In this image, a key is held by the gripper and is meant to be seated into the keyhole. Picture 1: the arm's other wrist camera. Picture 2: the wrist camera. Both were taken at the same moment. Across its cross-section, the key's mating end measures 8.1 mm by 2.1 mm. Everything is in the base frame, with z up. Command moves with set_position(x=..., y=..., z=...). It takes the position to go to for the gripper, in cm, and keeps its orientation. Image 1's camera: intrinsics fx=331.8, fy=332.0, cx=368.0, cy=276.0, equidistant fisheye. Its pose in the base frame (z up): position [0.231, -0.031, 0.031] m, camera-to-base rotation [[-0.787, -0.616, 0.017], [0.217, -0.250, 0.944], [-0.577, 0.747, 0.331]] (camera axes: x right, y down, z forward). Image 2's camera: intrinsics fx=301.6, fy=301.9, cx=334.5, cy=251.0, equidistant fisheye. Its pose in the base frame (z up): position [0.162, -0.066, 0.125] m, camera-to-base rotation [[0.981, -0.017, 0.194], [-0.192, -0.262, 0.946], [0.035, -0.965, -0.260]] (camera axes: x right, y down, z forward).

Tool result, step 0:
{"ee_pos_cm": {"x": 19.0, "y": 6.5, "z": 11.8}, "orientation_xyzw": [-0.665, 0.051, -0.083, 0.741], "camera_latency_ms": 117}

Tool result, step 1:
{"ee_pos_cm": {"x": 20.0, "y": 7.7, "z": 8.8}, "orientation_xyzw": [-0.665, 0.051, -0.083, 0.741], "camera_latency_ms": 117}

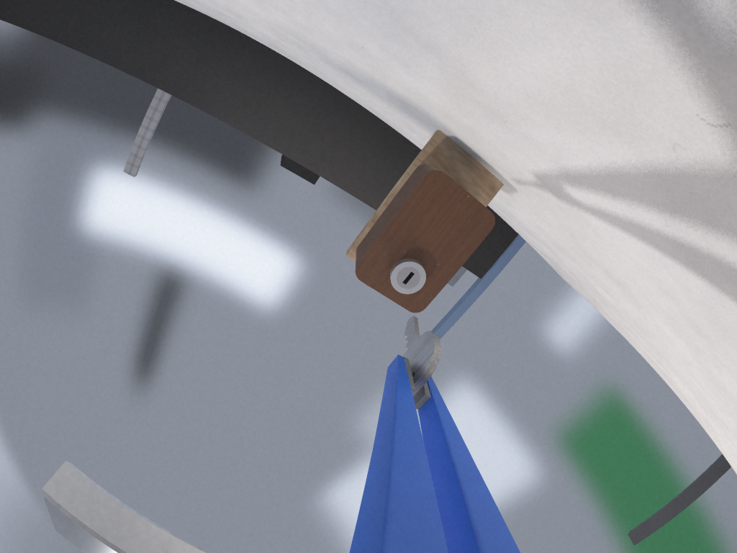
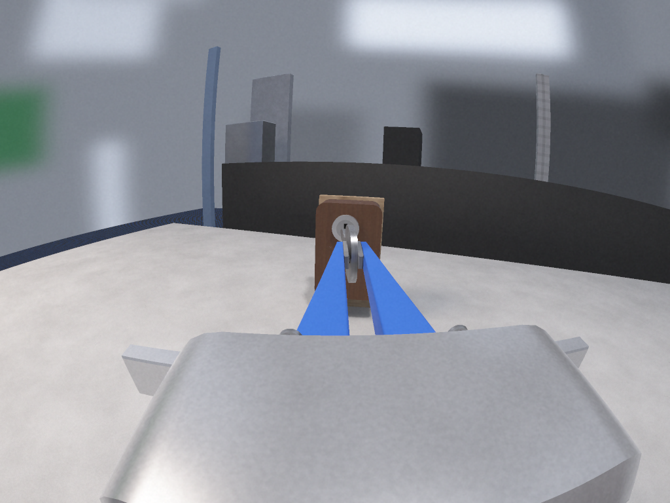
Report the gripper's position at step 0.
{"x": 19.0, "y": 6.5, "z": 11.8}

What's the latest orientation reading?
[-0.665, 0.051, -0.083, 0.741]

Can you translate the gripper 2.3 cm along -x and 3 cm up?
set_position(x=17.7, y=7.7, z=11.8)
